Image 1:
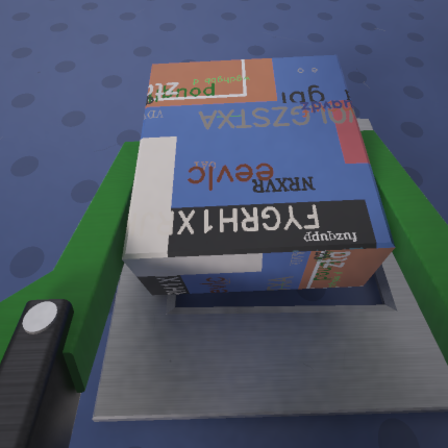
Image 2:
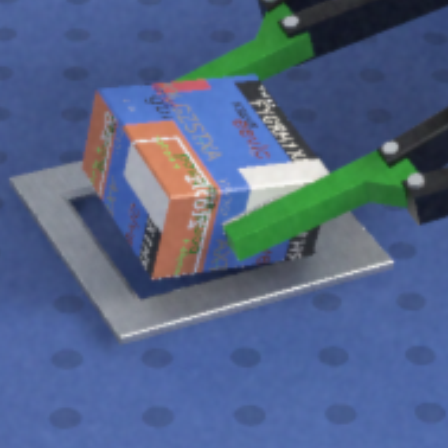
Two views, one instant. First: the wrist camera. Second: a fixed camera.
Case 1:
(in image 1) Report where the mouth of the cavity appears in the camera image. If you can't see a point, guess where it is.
(270, 208)
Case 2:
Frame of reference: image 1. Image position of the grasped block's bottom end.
(250, 192)
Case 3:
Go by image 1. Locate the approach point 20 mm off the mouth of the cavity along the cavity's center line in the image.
(279, 167)
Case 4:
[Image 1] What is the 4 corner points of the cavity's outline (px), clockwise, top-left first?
(187, 140), (336, 141), (387, 302), (174, 305)
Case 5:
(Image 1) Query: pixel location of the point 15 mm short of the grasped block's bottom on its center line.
(250, 167)
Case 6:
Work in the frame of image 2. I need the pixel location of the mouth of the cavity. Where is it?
(186, 222)
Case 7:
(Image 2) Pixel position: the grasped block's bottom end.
(196, 214)
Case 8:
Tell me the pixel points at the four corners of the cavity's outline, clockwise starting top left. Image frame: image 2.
(67, 195), (229, 155), (308, 250), (140, 295)
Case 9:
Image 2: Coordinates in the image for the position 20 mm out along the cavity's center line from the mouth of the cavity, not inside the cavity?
(187, 167)
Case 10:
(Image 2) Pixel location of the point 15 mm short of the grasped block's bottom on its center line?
(205, 173)
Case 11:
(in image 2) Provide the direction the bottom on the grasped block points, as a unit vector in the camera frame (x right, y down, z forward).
[-0.25, 0.75, 0.62]
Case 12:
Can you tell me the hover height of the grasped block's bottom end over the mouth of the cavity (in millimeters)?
7.8
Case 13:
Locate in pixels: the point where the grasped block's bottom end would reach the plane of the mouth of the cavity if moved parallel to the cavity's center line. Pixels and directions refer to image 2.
(195, 235)
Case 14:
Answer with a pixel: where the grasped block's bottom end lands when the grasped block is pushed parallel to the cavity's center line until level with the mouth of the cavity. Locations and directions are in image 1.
(248, 207)
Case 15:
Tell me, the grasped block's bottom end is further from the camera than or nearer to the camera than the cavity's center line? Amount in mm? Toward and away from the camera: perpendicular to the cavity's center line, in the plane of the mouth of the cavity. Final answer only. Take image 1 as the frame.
1.4 mm nearer
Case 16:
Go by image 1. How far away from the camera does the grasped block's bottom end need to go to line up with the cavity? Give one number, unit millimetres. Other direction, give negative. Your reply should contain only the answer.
1.4
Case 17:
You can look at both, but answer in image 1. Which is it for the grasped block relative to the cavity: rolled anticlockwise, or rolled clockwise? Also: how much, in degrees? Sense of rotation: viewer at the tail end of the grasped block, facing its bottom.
0°
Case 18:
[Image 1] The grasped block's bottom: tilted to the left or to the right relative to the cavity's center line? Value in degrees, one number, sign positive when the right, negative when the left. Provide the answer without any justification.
3
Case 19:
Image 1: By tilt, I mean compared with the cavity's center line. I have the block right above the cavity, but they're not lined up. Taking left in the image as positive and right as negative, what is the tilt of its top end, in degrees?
3°
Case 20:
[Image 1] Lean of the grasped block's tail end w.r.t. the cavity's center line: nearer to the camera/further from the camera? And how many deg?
10° nearer
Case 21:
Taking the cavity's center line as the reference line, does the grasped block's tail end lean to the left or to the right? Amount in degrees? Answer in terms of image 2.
10° right
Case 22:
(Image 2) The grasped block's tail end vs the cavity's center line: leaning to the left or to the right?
Right
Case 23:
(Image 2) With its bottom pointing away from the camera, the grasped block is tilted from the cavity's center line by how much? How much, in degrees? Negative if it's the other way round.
1
